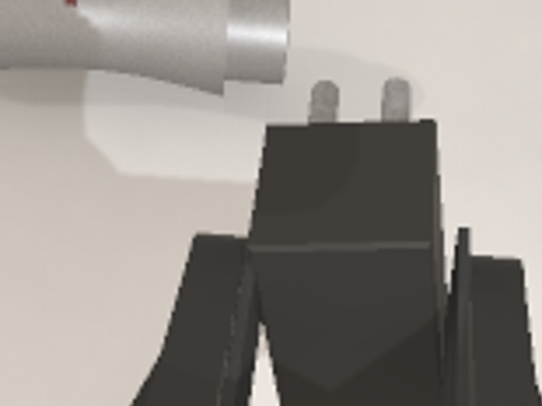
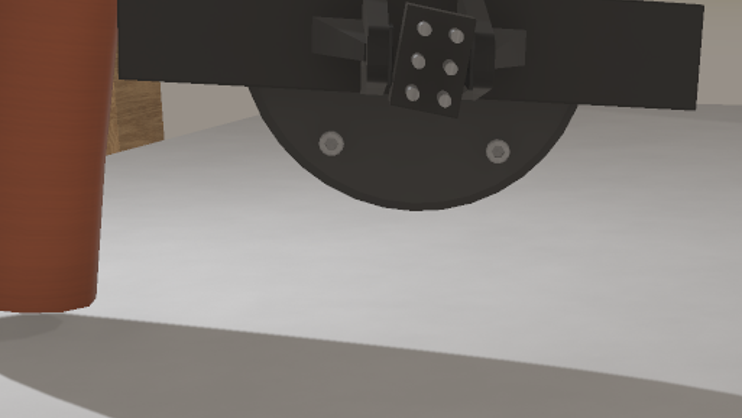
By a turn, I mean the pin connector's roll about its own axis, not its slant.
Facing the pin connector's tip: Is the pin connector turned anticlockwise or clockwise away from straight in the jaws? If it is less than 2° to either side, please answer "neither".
clockwise
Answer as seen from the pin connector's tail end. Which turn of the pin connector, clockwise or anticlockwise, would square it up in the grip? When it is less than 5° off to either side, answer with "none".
clockwise
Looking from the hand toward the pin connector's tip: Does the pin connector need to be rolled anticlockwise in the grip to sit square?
no
